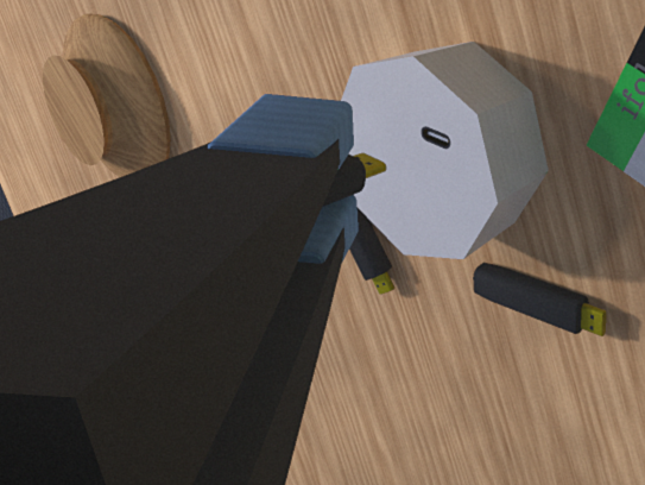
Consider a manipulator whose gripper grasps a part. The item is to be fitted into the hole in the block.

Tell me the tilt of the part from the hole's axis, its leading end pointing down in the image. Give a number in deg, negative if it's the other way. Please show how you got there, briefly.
Leading end at x=374, y=161
10 mm back along its center line: x=337, y=174
If it were straight, that would be at x=337, y=177
The difference has a component of 2.6 px up in the image
At about 4.76 px/mm, that's 2.6 / 4.76 = 0.5 mm
Its tail end leans asin(0.5 / 10) = 3° that way, so its leading end points down in the image
Answer: 3
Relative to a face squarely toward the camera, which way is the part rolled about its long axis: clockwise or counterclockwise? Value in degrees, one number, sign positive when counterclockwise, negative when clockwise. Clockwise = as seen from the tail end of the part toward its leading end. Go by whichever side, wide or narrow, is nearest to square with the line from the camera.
-34
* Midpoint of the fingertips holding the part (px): x=312, y=167
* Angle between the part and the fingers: 32°
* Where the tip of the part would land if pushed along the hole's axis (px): x=438, y=134
